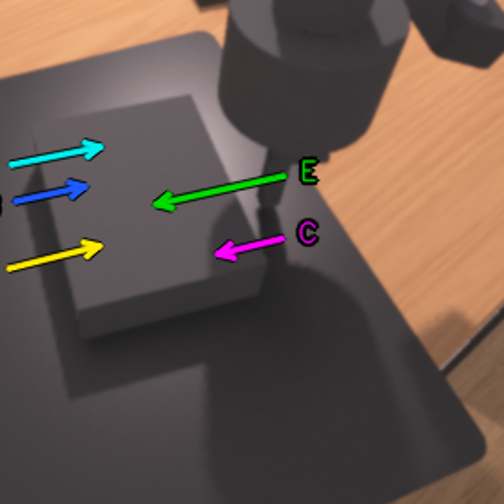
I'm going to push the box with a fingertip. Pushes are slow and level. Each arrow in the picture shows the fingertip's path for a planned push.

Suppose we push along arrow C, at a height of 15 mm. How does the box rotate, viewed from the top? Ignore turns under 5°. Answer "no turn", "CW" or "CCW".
CW
